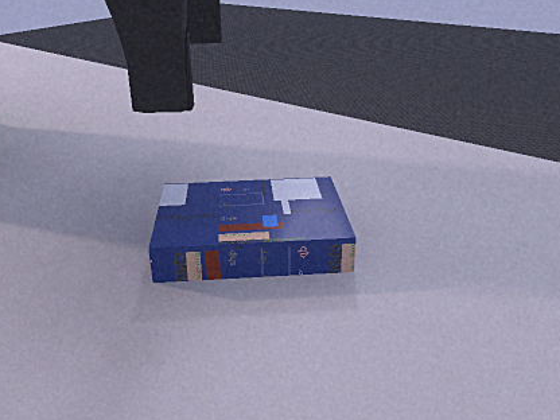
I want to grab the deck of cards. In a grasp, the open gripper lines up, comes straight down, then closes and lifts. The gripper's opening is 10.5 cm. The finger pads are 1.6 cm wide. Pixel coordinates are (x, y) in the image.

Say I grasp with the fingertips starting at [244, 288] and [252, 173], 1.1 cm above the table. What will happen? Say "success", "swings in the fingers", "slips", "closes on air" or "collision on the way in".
success
